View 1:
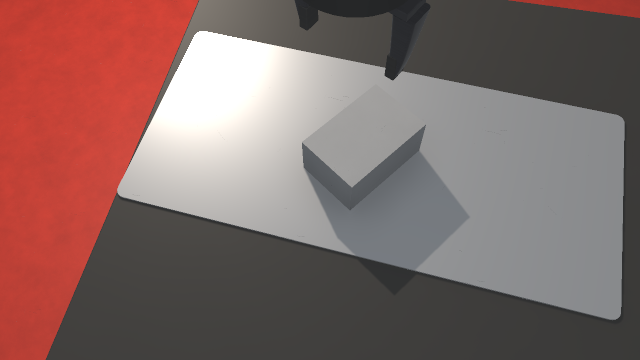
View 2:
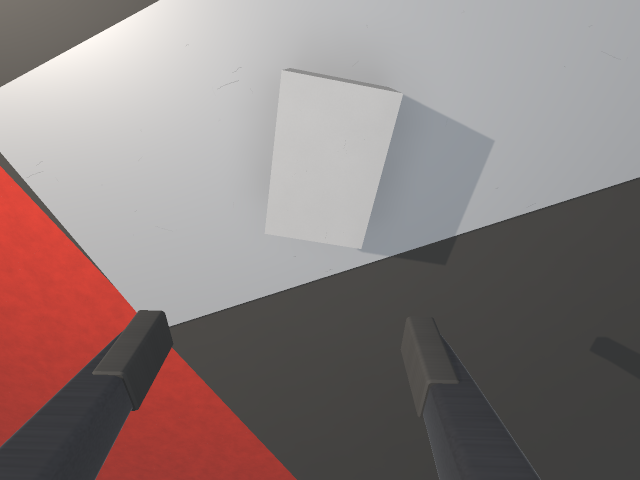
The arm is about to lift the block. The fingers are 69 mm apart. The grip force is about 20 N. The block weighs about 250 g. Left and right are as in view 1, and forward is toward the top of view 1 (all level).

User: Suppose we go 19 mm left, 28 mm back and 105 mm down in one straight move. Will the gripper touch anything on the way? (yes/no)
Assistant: no
